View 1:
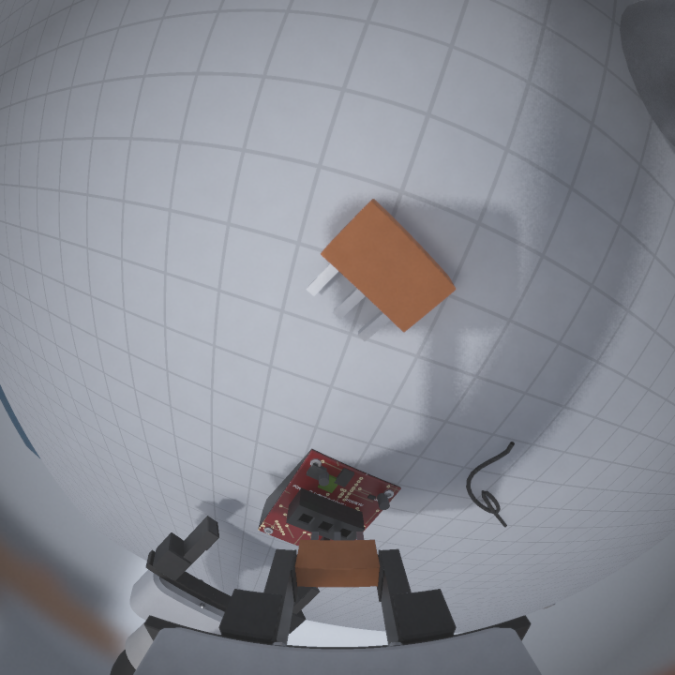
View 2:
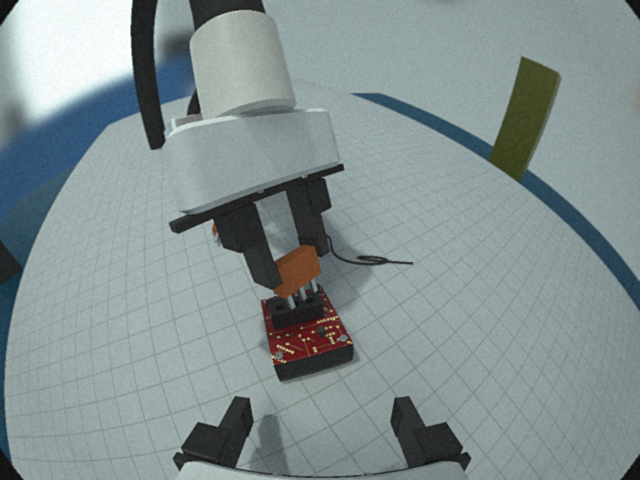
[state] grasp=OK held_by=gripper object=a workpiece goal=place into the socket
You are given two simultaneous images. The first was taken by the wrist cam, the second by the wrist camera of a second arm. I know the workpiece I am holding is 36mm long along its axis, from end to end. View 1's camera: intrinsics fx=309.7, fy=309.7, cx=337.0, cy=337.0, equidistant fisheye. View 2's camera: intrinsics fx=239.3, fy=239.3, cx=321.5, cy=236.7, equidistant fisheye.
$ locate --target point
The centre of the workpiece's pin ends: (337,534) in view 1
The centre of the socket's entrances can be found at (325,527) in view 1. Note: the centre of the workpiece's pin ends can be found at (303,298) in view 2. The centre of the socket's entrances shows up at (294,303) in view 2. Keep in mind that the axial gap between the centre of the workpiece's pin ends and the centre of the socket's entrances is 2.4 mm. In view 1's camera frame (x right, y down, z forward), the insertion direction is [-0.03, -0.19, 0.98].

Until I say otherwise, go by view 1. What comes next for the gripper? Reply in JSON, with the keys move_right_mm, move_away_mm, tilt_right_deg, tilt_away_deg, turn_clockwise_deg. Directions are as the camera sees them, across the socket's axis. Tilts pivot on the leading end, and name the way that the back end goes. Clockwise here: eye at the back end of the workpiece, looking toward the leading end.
{"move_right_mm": -6.2, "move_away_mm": -3.8, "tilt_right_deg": 2, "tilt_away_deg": 11, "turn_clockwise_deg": 30}
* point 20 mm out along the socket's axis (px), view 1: (326,554)
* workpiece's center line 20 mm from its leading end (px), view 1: (337,556)
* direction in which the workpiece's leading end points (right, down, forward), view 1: [0.00, 0.00, 1.00]
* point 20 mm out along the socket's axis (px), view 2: (291,282)
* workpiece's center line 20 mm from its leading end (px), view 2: (296,276)
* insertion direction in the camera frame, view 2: [0.07, 0.90, 0.43]
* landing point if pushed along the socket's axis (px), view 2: (304,301)
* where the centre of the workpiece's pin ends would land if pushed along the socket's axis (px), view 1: (337,531)
